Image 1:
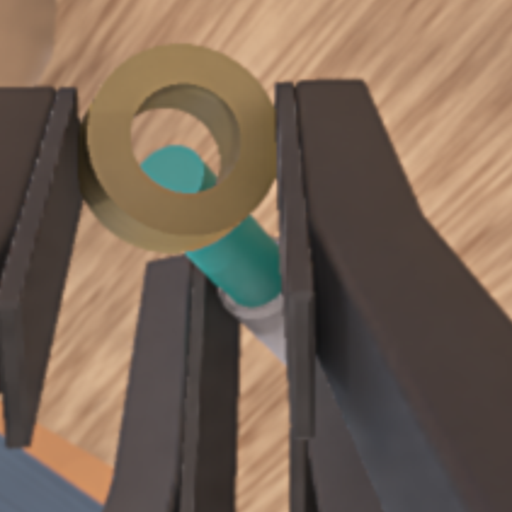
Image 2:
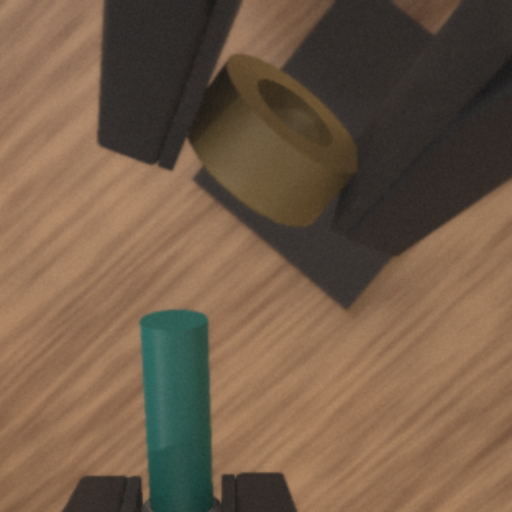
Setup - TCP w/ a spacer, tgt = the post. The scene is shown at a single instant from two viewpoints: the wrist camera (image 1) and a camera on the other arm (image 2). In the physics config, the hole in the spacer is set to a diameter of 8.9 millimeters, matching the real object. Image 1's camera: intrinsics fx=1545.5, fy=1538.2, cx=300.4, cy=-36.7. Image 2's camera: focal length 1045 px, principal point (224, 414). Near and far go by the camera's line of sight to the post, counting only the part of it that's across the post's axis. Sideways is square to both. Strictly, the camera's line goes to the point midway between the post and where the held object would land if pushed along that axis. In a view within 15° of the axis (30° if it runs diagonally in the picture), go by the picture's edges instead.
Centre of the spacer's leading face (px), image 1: (167, 160)
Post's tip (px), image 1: (167, 179)
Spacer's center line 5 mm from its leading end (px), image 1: (180, 144)
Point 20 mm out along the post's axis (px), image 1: (69, 76)
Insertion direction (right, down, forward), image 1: [0.36, 0.55, 0.75]
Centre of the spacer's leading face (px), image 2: (250, 169)
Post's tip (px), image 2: (173, 319)
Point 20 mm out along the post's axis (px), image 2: (165, 132)
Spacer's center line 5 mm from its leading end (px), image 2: (282, 129)
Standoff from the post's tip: 17.7 mm
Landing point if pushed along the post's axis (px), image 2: (252, 345)
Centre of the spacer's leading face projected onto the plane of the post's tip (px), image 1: (249, 248)
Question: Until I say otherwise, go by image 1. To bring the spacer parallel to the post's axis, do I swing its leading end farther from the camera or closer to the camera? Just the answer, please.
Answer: Closer
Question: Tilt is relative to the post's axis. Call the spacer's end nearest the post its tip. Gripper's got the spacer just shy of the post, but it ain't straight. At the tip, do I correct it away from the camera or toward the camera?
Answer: Toward
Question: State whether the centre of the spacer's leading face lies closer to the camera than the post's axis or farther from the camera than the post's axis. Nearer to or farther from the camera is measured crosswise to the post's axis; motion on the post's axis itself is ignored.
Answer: Closer
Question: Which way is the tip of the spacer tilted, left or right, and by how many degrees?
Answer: Left, 19 degrees
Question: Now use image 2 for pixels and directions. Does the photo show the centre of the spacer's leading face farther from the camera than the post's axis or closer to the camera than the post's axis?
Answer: Closer
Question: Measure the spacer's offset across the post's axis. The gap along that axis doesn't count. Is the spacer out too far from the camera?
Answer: No
